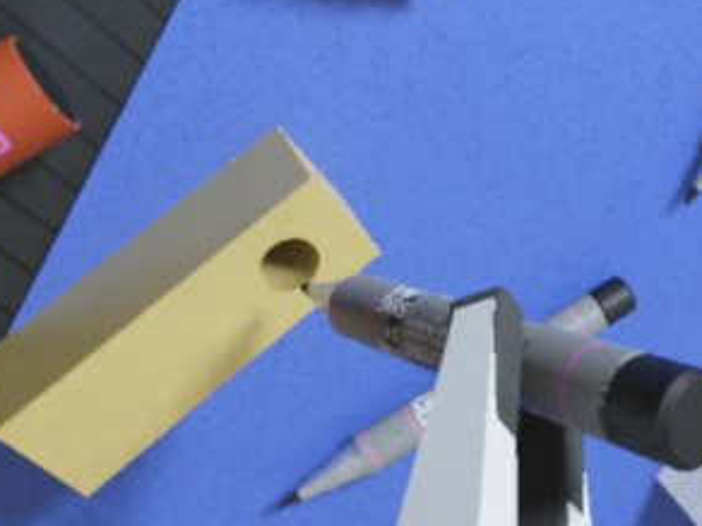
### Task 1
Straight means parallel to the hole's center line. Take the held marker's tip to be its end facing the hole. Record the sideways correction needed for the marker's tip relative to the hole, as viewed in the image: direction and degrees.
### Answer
Right, 17°
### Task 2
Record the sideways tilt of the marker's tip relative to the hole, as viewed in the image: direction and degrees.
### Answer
Left, 17°
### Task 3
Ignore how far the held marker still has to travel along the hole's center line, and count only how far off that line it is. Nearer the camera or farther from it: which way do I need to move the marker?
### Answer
Farther from it.
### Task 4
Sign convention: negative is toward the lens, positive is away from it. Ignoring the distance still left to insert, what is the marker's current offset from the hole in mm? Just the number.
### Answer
-1.2
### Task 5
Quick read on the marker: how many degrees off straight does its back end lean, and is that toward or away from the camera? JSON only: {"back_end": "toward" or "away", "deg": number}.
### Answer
{"back_end": "toward", "deg": 14}
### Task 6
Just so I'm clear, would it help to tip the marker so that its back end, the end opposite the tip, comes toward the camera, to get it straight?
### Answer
No
